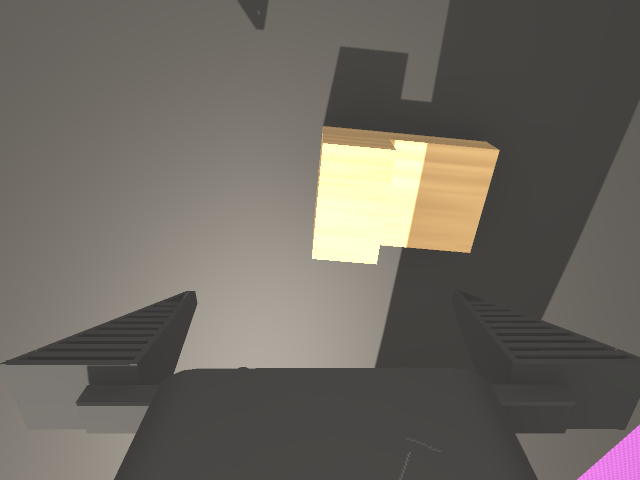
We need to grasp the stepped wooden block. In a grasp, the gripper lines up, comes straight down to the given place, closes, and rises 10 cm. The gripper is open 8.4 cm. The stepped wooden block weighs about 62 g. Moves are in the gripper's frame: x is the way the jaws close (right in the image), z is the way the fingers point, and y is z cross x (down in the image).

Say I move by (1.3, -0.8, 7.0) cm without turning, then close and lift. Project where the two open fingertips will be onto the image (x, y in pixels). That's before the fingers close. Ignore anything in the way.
(261, 199) and (439, 198)

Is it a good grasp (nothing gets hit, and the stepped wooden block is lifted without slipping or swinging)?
Yes.

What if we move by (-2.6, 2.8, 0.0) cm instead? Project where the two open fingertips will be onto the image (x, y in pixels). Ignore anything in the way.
(135, 362) and (368, 362)
